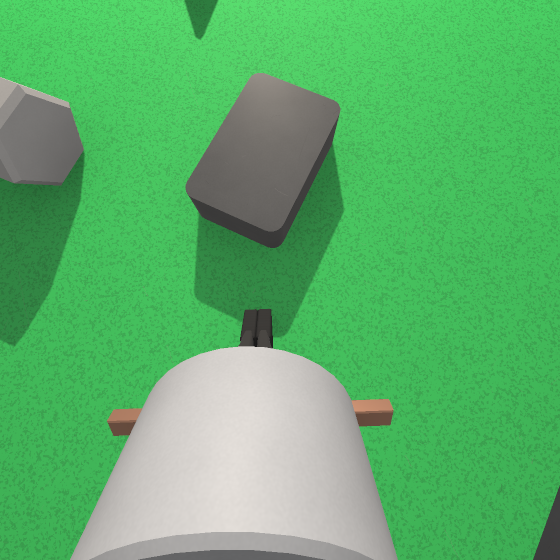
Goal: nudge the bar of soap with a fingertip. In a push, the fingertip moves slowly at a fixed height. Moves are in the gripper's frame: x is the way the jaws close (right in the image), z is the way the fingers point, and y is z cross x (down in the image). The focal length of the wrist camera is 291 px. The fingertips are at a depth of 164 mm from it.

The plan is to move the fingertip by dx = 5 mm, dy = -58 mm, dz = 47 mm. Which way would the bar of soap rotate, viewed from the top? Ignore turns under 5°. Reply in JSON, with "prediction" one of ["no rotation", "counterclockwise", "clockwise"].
{"prediction": "no rotation"}

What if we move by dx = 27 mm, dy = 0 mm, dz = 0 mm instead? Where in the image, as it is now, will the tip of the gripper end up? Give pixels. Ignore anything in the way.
[306, 322]

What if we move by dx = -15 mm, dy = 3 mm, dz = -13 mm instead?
[230, 343]
